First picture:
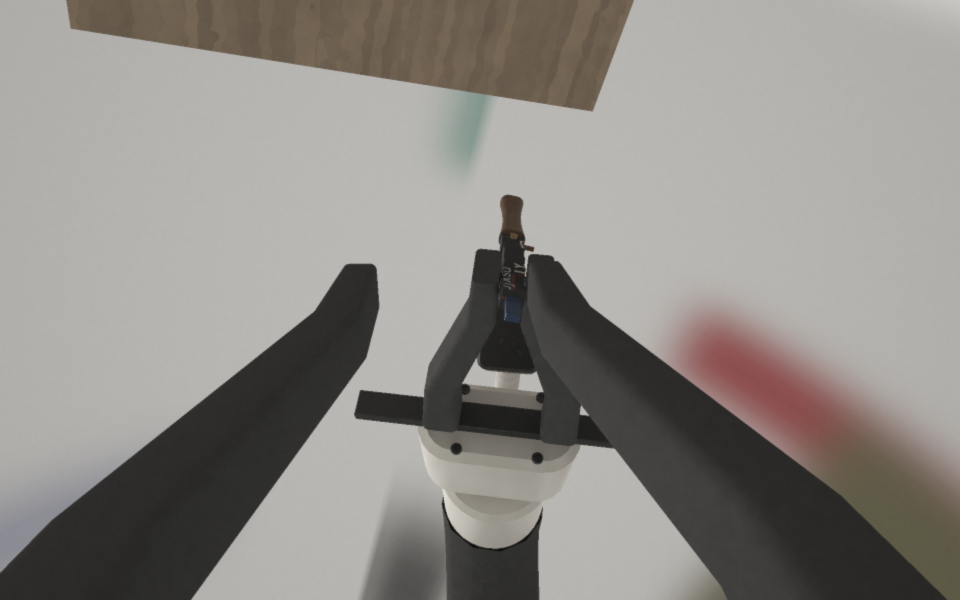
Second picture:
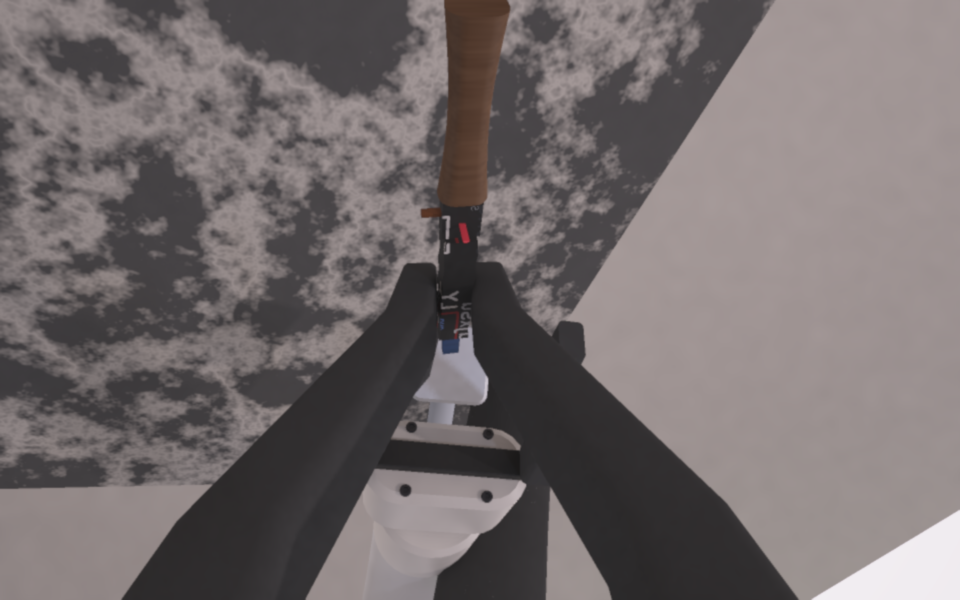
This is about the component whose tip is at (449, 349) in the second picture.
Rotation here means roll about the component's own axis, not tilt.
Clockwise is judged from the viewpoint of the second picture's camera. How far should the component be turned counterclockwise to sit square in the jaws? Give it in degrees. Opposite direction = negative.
-8

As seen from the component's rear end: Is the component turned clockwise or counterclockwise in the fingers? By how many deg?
counterclockwise, 8°

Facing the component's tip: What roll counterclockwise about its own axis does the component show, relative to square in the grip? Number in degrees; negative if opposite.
-8

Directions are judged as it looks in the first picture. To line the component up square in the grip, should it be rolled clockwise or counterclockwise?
counterclockwise
